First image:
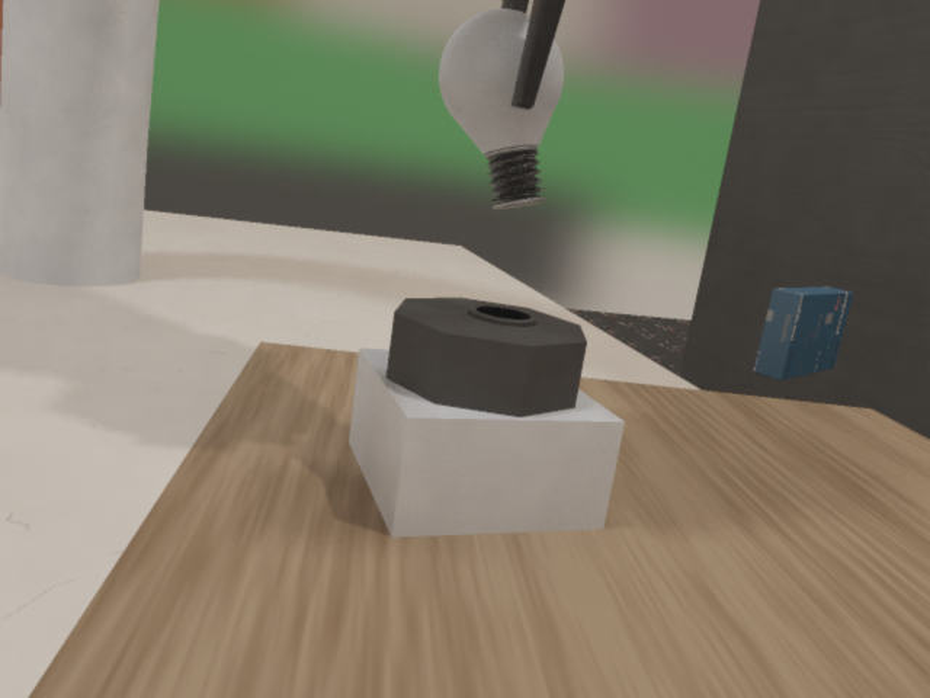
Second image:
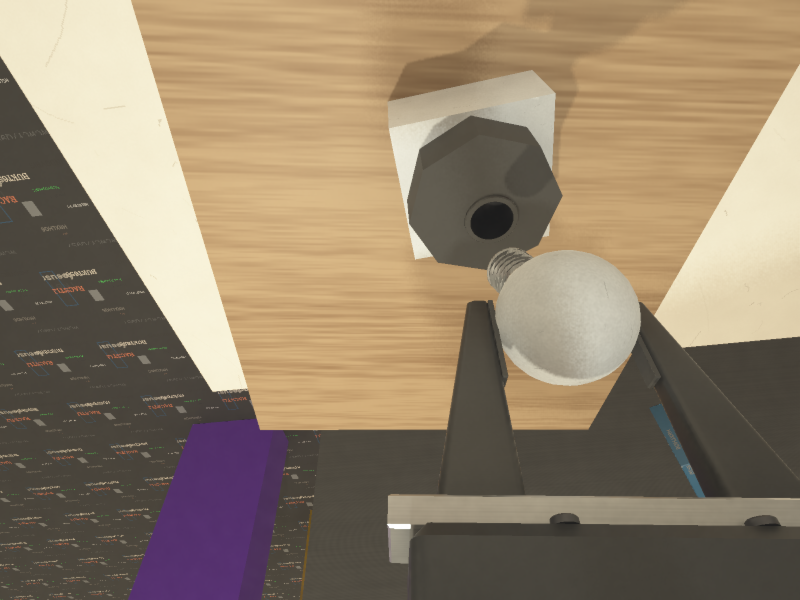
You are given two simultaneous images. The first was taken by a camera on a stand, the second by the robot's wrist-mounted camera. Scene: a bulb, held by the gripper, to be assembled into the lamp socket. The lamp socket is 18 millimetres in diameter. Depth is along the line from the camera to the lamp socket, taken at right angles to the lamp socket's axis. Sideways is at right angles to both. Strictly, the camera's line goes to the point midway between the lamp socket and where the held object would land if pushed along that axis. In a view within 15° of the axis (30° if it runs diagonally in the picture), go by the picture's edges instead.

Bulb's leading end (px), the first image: (518, 205)
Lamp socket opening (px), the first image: (503, 312)
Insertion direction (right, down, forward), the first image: [-0.14, 0.96, 0.22]
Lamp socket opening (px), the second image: (491, 221)
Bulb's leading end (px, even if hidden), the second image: (508, 268)
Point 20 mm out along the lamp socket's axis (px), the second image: (501, 248)
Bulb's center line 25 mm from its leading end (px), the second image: (540, 297)
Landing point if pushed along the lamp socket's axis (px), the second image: (490, 220)
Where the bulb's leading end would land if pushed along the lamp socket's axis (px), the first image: (502, 313)

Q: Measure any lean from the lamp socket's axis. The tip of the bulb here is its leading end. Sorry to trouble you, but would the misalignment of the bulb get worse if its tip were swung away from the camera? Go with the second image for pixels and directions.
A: Yes

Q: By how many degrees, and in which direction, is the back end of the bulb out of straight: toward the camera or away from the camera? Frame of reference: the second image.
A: 11°, toward the camera

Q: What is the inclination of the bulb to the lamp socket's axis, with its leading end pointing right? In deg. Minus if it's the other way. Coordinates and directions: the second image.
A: -14

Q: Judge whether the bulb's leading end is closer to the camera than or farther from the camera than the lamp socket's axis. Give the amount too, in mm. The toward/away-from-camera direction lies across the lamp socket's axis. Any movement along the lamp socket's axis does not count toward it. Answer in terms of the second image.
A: 0.8 mm closer
